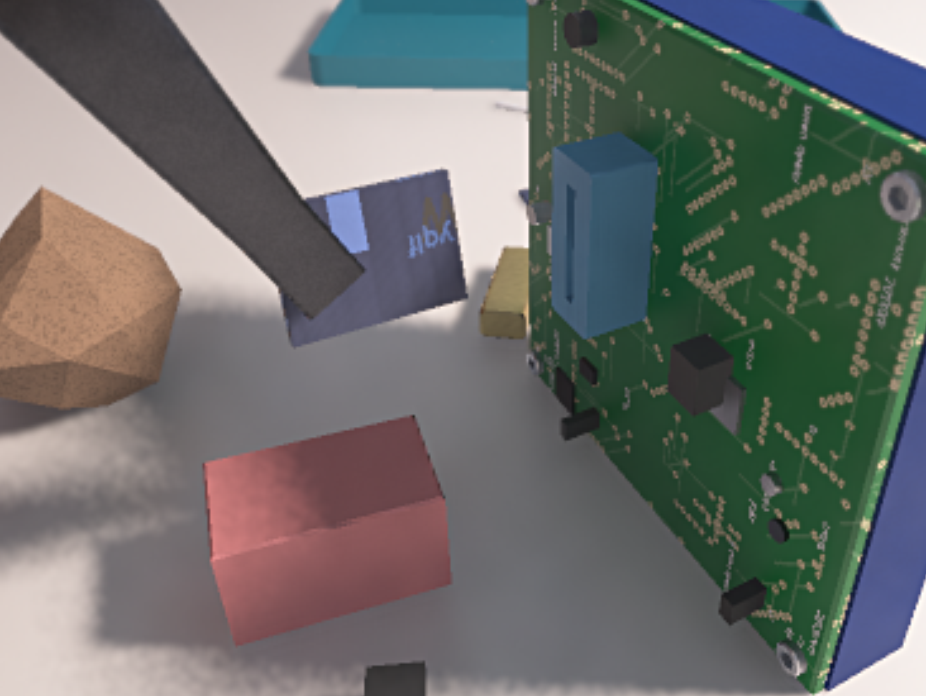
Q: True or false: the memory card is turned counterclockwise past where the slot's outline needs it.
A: True
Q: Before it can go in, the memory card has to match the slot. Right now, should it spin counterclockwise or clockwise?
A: clockwise
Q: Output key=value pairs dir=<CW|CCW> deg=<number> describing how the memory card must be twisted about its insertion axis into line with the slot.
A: dir=CW deg=15
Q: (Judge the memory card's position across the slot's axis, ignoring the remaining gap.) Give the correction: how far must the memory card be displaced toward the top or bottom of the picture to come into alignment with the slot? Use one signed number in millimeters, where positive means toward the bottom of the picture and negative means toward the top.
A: +7.5 mm
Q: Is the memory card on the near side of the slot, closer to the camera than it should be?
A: No
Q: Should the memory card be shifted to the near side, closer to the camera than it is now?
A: Yes
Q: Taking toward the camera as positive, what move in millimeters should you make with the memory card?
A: 2.1 mm
